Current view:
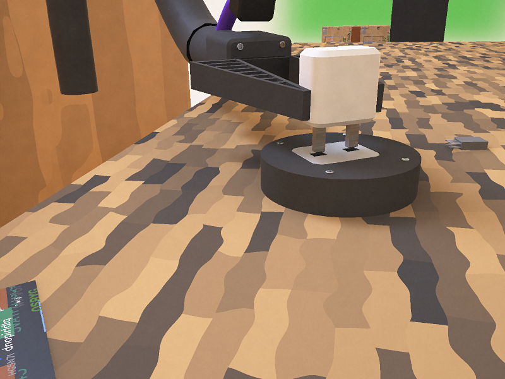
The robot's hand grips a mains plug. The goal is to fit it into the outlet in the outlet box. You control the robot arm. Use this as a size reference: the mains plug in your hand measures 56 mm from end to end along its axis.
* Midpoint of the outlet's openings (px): (334, 151)
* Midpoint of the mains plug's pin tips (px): (335, 149)
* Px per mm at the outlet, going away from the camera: 0.5
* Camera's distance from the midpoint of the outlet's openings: 27.0 cm
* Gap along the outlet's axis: 1.8 mm
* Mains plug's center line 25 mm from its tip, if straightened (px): (337, 106)
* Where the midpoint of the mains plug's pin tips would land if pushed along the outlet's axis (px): (335, 152)
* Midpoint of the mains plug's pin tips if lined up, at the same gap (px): (334, 148)

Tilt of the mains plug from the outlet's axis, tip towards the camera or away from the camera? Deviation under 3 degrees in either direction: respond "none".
none

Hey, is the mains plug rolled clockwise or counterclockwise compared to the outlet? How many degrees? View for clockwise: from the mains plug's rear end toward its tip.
0.0 degrees

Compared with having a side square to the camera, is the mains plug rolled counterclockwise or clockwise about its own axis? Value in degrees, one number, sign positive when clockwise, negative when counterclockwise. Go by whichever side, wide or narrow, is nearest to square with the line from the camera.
-32.3
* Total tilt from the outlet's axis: 0.1 degrees
